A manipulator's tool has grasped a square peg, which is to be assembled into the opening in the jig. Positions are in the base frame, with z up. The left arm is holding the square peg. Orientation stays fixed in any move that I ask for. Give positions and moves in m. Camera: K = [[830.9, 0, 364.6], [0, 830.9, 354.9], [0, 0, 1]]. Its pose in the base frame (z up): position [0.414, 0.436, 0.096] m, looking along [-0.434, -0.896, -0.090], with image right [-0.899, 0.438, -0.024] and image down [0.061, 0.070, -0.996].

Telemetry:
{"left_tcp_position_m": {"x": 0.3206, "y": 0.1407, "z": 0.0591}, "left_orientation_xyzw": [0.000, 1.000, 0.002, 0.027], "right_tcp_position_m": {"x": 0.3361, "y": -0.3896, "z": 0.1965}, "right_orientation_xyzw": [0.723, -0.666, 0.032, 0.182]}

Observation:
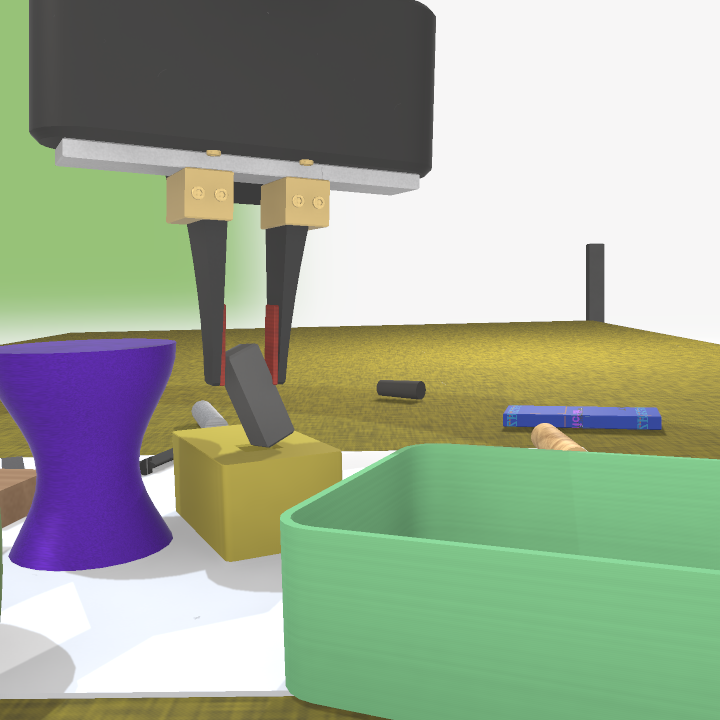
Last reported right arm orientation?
[0.723, -0.666, 0.032, 0.182]
